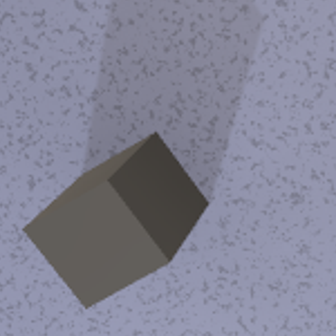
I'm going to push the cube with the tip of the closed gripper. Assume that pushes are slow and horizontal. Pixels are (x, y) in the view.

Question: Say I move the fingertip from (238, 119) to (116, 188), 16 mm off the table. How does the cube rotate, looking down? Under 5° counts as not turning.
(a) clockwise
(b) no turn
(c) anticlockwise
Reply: c
